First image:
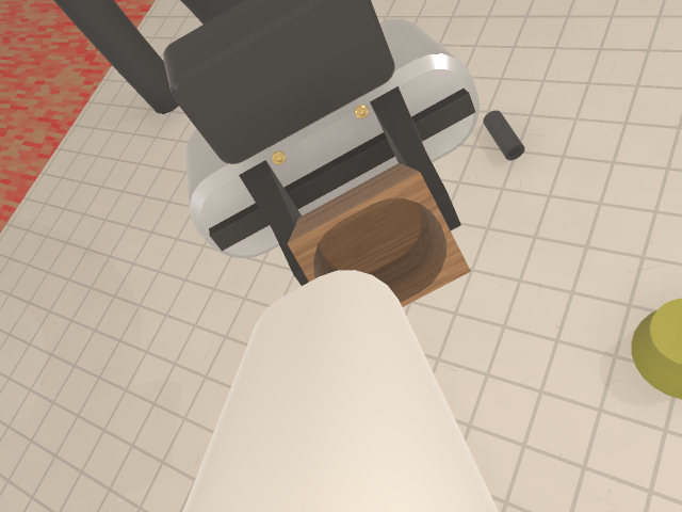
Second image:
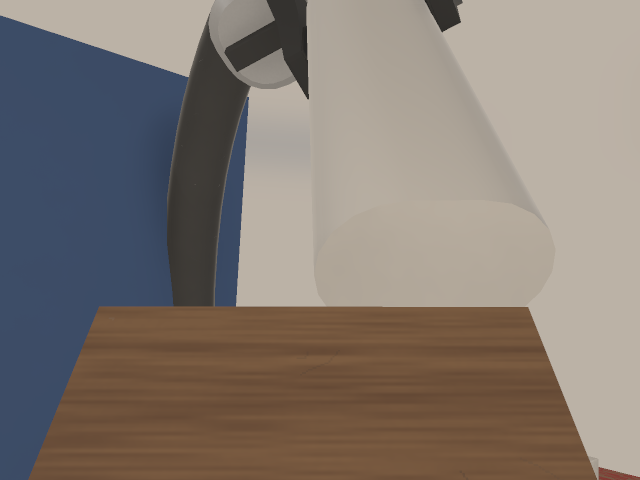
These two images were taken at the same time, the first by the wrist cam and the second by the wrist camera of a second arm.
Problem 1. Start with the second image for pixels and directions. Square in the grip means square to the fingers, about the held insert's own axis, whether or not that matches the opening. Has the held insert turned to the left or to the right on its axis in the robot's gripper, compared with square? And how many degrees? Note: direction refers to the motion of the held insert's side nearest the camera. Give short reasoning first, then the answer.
Across its tip, its midline runs from [315, 274] to [550, 271]
Square in the fingers, that would run from [329, 313] to [551, 226]
So it's rolled about 29° to the right
So: Right, 29°
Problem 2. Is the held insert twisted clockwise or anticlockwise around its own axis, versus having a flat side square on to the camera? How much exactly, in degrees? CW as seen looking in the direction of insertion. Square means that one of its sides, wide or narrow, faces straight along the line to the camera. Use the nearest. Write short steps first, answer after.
Across its tip, its midline runs from [315, 274] to [550, 271]
Square to the camera, that would run from [321, 300] to [554, 242]
So it's rolled about 19° anticlockwise
So: Anticlockwise, 19°
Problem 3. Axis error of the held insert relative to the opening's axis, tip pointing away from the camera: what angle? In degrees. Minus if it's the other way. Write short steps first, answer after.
Tip at [433, 272]
50 mm back along its center line: [392, 117]
If it were straight, that would be at [397, 118]
The difference has a component of 2.0 px nearer to the camera
At about 4.13 px/mm, that's 2.0 / 4.13 = 0.5 mm
Its rear end leans asin(0.5 / 50) = 1° that way, so its tip points further from the camera
So: 1
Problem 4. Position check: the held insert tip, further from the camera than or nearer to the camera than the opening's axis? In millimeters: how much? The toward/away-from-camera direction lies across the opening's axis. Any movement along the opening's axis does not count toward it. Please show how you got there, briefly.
The second image: tip at [433, 272], opening at [314, 403]
The first image: tip at [328, 337], opening at [379, 257]
Let g be the gap along the axis, d the offset away from the second image's camera, and s the offset to the right in the second image
s ≈ 16.9 mm
In the second image it looks 19.0 mm out along the axis: 0.82 g - 0.56 d + 0.09 s = 19.0
In the first image it looks 13.2 mm out along the axis: 0.21 g + 0.98 d - 0.01 s = 13.2
Solving: g = 26.7 mm, d = 7.9 mm
So: Further, 7.9 mm
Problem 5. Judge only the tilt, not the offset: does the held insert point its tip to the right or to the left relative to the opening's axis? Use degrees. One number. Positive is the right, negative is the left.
1
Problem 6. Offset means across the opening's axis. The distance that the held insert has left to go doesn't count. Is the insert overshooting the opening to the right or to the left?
right
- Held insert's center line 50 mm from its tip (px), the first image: [330, 445]
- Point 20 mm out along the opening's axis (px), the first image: [385, 274]
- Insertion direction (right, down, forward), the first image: [-0.01, -0.20, 0.98]
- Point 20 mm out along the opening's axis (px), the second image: [314, 277]
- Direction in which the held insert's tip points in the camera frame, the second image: [0.03, 0.64, -0.77]
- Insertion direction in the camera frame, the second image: [0.01, 0.63, -0.78]
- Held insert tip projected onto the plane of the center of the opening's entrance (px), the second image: [471, 430]
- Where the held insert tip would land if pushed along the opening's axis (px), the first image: [329, 305]
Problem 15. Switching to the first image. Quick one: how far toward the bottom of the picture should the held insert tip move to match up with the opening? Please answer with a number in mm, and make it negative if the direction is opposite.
-13.0
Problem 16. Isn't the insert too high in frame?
No
